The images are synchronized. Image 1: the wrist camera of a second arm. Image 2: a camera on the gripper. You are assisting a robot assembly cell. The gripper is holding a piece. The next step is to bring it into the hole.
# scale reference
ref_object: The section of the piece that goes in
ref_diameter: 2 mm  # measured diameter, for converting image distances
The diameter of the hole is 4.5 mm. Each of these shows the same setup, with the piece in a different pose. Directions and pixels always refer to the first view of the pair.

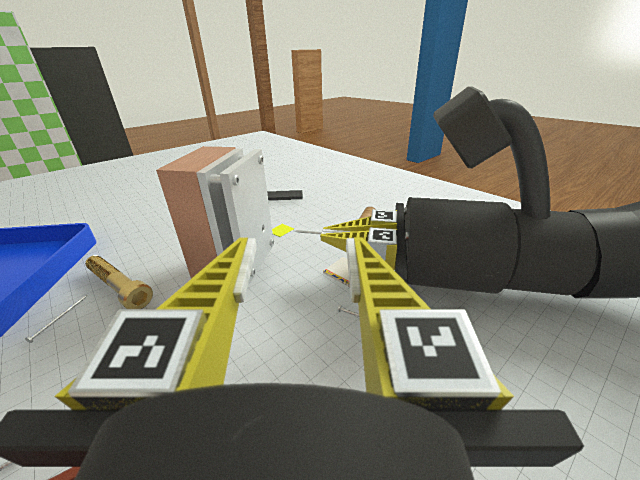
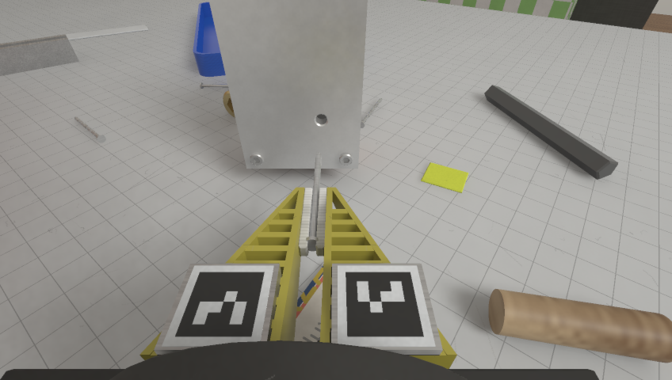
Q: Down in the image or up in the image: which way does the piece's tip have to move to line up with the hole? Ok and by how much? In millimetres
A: 0 mm
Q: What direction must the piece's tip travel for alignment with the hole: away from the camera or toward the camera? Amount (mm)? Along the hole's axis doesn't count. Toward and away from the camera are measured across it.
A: 0 mm
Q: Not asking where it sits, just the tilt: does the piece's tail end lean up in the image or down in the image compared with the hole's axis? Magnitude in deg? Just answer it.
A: 0.0°
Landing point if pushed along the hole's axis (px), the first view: (263, 228)

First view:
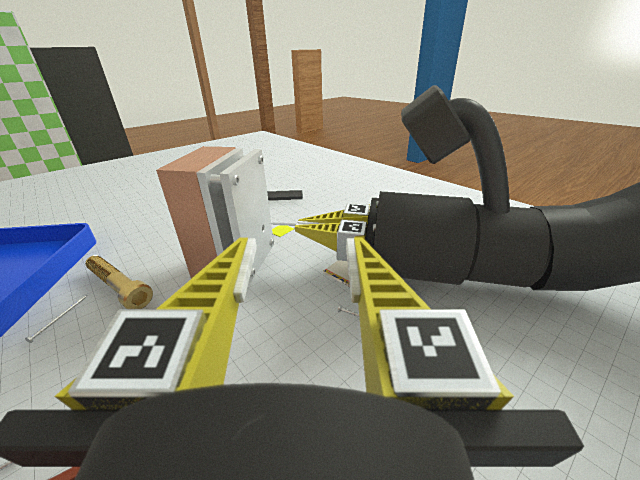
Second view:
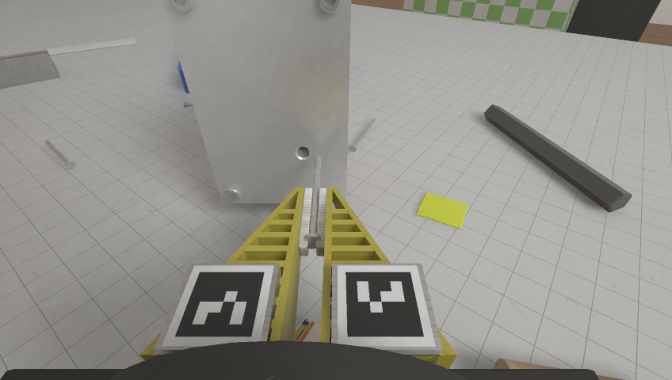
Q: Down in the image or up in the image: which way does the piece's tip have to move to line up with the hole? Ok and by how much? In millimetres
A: Down, 4 mm
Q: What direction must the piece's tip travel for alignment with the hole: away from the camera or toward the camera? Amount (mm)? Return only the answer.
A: Toward, 4 mm
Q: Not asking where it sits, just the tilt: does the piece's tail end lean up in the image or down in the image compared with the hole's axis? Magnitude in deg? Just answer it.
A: Up, 1.4°
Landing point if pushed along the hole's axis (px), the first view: (265, 223)
